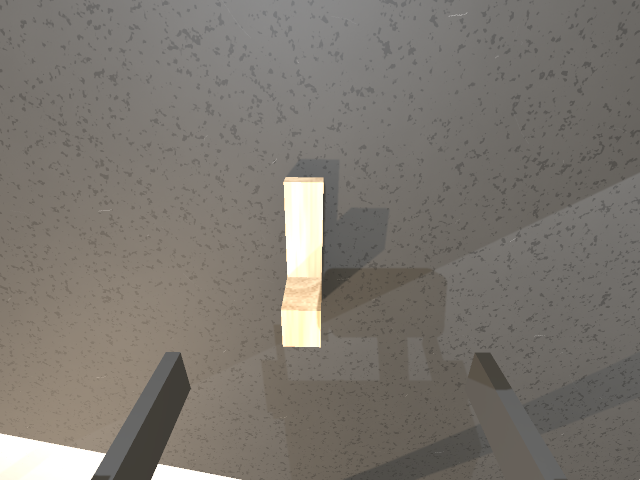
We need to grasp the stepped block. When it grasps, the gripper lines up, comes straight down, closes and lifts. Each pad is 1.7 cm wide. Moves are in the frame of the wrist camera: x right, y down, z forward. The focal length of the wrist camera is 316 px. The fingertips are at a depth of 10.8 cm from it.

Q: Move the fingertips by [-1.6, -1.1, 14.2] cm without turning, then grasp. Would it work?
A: Yes.

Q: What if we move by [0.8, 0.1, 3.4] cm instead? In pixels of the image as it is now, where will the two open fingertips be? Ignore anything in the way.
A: [236, 339] and [449, 339]

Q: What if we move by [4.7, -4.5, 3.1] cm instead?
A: [322, 238] and [542, 236]
